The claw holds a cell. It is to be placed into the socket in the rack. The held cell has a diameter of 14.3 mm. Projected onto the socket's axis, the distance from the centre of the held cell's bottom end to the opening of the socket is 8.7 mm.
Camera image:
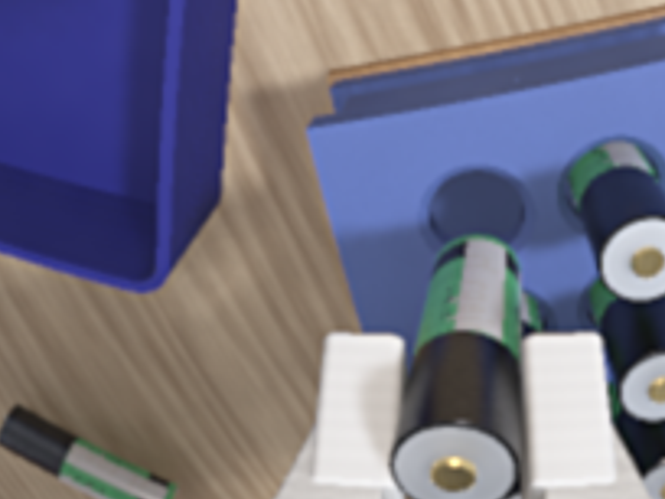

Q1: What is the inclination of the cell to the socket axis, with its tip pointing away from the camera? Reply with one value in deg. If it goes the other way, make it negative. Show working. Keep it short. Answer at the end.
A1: If it were straight, the cell would be seen about 29° from end-on
It's seen about 27° from end-on
Its back end leans 29 - 27 = 2° towards the camera, so its tip points away from the camera
Final answer: 2

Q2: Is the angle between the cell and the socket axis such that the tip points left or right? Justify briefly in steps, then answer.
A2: Tip at (477, 273)
50 mm back along its center line: (454, 471)
If it were straight, that would be at (484, 482)
The difference has a component of 30.0 px left
At about 9.28 px/mm, that's 30.0 / 9.28 = 3.2 mm
Its back end leans asin(3.2 / 50) = 4° that way, so its tip points right
Final answer: right

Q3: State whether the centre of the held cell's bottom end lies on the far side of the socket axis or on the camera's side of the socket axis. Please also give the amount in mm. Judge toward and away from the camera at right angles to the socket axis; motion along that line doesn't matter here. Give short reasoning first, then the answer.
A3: Tip at (477, 273), socket at (476, 218)
Gap along the axis ≈ 8.7 mm
Pushed straight in, it lands at (476, 249)
Its miss has a component of 30.8 px away from the camera
Scale that way ≈ 5.1 px/mm
Offset = 30.8 / 5.1 = 6.0 mm
Final answer: far side, 6.0 mm
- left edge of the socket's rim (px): (427, 219)
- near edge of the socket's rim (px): (475, 173)
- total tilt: 4°
